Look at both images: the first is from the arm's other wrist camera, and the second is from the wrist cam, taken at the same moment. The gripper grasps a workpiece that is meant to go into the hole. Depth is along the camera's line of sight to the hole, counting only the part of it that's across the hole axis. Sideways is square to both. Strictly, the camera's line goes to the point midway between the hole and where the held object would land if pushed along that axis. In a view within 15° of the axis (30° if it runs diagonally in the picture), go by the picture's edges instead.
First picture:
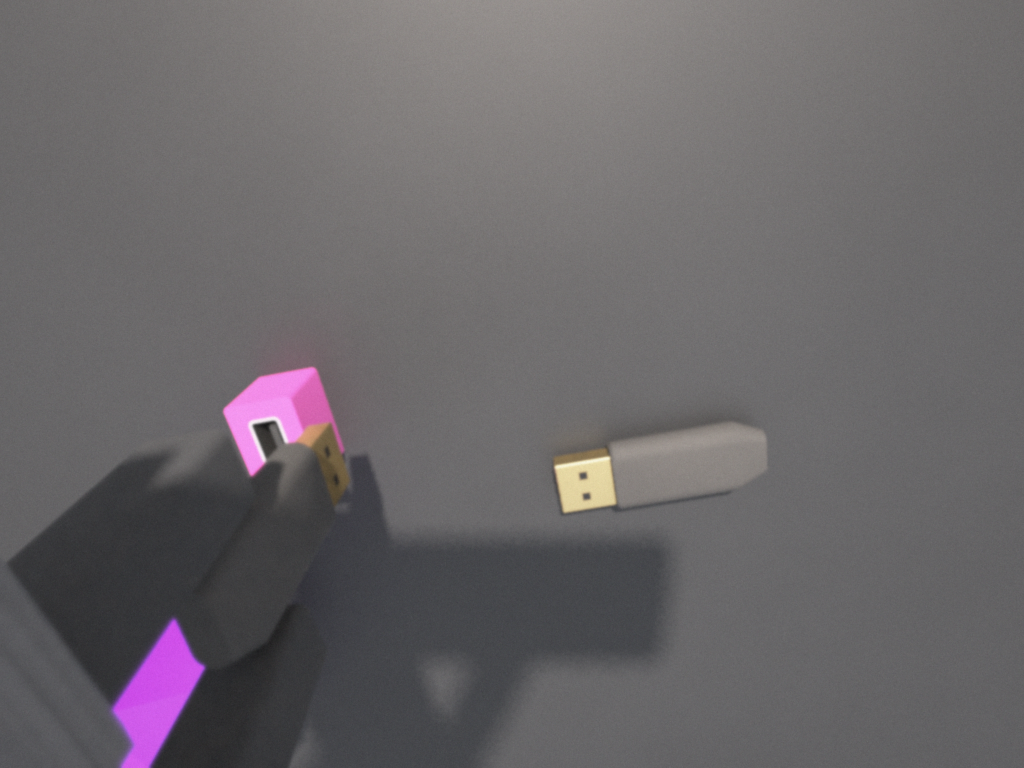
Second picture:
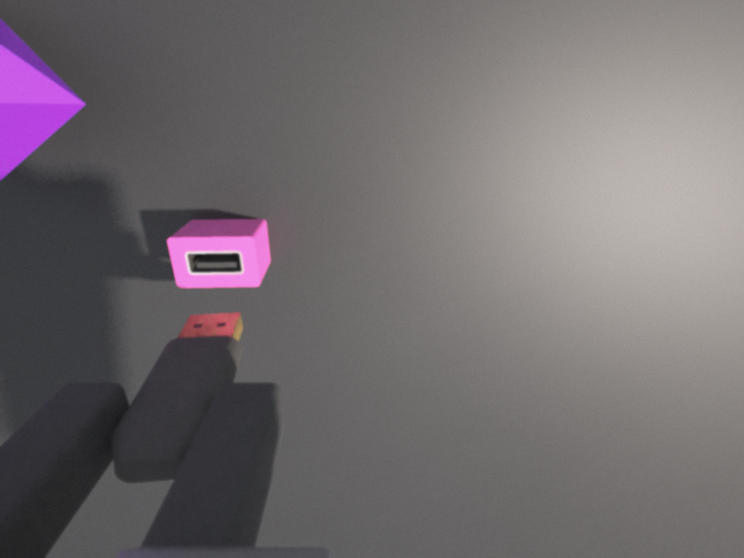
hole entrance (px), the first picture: [275, 450]
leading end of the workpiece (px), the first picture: [329, 453]
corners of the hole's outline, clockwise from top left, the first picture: [250, 423], [276, 419], [298, 476], [274, 480]
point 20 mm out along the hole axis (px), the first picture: [227, 510]
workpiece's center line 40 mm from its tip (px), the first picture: [221, 604]
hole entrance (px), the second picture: [214, 262]
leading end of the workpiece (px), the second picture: [216, 321]
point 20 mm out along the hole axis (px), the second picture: [185, 300]
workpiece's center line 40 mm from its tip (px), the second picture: [160, 448]
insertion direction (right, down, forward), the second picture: [-0.04, -0.43, 0.90]
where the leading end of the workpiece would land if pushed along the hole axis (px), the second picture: [223, 309]
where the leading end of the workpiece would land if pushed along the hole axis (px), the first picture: [339, 437]

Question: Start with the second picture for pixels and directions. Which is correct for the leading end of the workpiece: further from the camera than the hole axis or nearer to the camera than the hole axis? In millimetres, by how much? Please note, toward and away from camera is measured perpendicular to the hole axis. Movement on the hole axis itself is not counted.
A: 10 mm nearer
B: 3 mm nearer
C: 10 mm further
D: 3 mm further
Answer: C

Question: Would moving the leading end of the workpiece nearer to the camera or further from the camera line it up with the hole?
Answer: nearer

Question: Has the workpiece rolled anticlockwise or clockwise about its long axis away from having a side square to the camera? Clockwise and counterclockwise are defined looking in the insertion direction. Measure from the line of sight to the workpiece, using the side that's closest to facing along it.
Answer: anticlockwise
